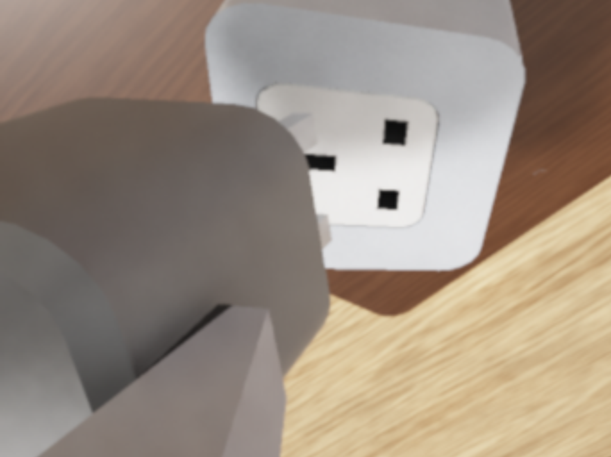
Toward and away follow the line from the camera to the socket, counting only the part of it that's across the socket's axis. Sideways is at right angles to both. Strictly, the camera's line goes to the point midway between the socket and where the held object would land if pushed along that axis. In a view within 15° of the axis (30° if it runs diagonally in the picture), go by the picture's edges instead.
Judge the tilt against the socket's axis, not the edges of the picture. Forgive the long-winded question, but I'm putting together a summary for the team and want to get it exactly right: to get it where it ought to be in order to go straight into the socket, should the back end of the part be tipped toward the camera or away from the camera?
Away
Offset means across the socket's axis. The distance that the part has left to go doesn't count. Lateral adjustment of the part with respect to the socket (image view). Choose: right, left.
Right
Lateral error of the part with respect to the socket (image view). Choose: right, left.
Left
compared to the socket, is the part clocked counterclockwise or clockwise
counterclockwise
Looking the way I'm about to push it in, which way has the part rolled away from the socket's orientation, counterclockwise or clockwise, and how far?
Counterclockwise, 14°.
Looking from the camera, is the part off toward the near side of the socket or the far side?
Near side
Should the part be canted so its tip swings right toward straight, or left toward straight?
Left
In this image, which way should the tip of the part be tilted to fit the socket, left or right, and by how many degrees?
Left, 22 degrees
